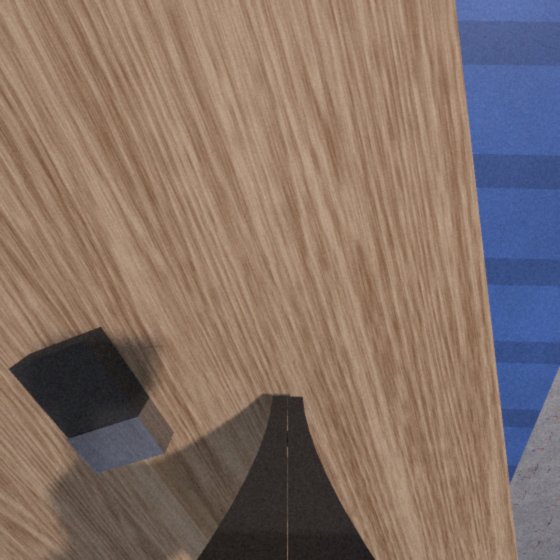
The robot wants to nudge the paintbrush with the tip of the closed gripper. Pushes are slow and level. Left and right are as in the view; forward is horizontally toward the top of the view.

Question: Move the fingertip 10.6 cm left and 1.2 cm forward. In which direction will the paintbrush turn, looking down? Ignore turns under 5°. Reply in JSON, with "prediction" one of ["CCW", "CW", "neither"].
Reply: {"prediction": "CCW"}

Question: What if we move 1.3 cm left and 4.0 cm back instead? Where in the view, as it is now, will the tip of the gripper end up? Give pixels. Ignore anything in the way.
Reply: (262, 464)
